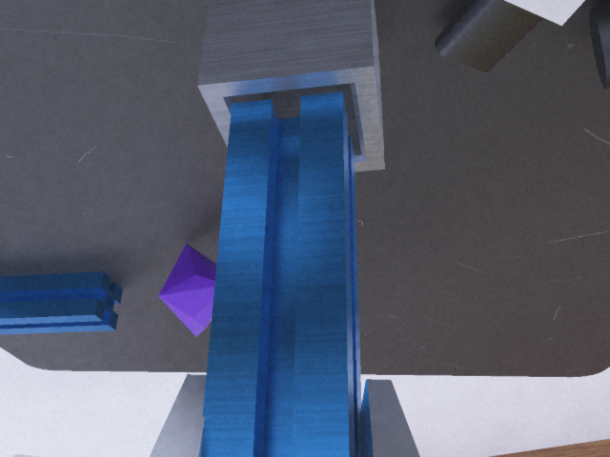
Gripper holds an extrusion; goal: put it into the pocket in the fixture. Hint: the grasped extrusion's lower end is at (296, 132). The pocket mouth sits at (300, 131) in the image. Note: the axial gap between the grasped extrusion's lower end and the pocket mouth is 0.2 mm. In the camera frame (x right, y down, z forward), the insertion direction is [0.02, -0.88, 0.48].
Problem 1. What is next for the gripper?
It's lined up and straight, so guide it straight in.
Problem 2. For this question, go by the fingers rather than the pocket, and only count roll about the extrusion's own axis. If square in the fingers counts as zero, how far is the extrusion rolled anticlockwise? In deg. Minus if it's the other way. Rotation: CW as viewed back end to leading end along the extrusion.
+11
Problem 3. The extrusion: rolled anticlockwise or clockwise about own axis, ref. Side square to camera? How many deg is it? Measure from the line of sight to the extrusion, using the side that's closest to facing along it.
Anticlockwise, 12 deg
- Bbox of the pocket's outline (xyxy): [229, 86, 362, 167]
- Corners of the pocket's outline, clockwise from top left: (229, 99), (350, 86), (362, 159), (258, 167)
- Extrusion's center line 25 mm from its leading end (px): (293, 249)
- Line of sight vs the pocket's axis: 52 deg
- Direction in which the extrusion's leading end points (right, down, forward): [0.02, -0.88, 0.47]
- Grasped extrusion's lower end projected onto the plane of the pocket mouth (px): (296, 131)
